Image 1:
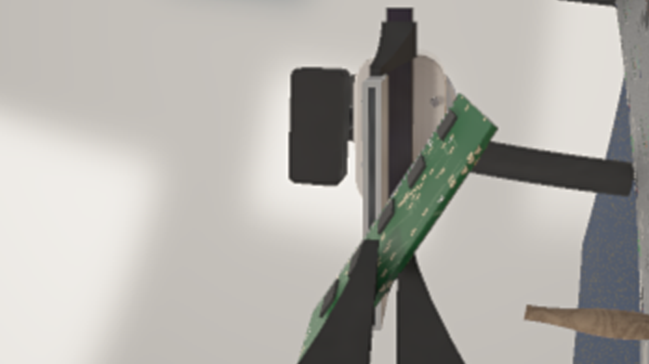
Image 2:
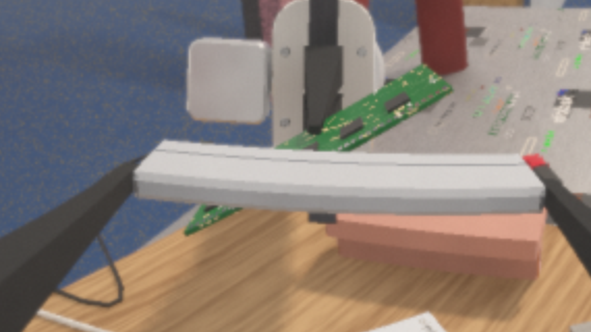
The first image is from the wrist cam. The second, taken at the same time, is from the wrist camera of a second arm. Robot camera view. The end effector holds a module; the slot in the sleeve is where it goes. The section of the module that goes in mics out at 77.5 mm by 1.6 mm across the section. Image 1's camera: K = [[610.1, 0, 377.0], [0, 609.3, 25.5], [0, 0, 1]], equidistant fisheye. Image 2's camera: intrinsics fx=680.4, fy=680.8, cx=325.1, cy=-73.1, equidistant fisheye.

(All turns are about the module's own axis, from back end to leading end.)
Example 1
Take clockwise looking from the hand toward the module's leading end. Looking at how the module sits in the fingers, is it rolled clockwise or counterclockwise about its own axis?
Clockwise
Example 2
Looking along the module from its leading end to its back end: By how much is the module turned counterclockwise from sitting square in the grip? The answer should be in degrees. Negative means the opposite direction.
30
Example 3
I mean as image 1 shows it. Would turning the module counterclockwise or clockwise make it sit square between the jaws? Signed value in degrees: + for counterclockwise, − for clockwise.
30
